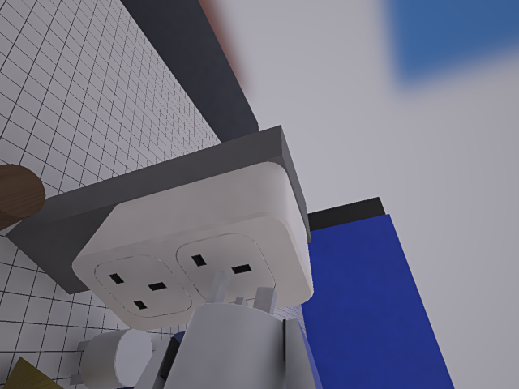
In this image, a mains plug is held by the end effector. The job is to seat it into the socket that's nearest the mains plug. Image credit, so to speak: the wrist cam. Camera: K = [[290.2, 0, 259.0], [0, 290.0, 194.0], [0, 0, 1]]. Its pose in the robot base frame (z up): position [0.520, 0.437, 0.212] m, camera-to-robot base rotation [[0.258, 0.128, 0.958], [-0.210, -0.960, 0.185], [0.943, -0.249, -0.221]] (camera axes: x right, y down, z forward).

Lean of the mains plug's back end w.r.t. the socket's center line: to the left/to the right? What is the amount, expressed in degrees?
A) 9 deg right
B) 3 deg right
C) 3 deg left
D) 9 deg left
D

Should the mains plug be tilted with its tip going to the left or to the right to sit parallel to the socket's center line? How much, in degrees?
9 deg left

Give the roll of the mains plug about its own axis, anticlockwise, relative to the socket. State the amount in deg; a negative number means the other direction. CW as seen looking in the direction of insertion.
0

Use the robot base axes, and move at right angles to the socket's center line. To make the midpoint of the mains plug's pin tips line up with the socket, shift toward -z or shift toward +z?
-z

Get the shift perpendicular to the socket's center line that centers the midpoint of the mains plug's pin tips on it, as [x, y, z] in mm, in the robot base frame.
[-2.8, 3.0, -12.0]

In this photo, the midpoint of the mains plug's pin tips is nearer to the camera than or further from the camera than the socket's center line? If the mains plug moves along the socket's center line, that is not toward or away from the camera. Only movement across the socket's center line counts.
nearer

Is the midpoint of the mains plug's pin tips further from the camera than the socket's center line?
no

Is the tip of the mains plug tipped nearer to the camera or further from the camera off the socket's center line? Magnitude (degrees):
12 deg nearer

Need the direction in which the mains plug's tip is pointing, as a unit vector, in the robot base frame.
[0.63, 0.75, 0.23]
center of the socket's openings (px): (226, 272)
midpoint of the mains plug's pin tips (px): (252, 288)
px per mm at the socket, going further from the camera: 1.4
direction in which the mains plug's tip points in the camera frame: [0.22, -0.69, 0.69]
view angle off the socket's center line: 50 deg
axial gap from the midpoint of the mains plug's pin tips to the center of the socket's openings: 9 mm
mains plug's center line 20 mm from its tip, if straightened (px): (248, 330)
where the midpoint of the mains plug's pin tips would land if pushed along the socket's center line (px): (253, 272)
